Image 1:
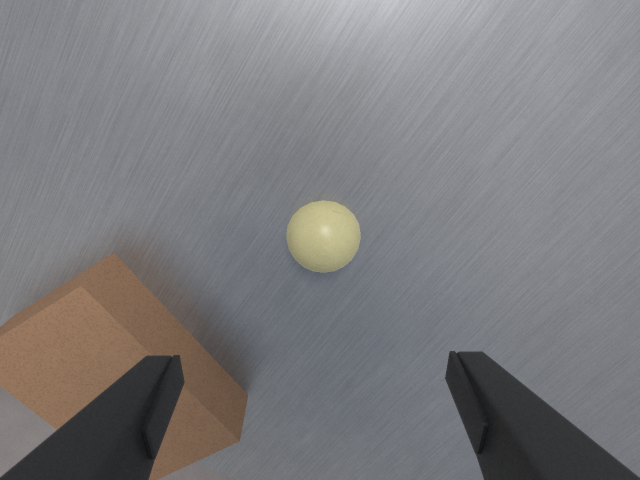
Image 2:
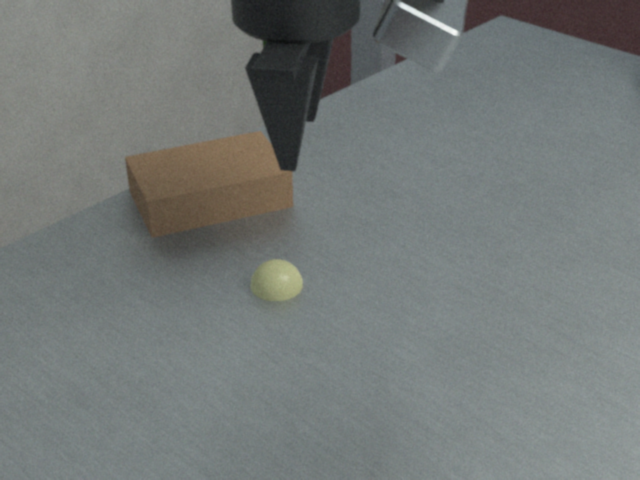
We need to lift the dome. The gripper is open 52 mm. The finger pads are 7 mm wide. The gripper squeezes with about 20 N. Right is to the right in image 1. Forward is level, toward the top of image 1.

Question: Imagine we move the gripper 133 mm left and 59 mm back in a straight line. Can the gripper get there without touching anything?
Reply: Yes.
